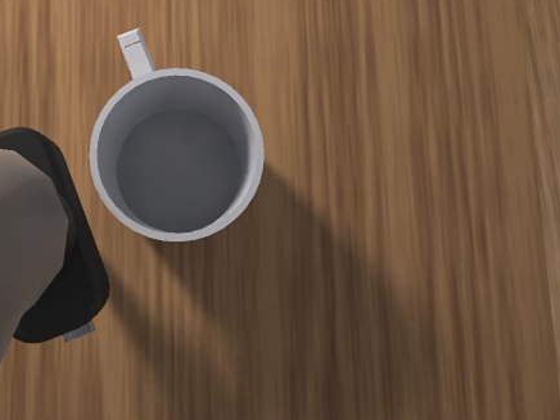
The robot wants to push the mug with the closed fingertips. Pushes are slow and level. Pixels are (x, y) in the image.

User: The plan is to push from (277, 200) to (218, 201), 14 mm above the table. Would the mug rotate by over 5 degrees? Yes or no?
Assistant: Yes
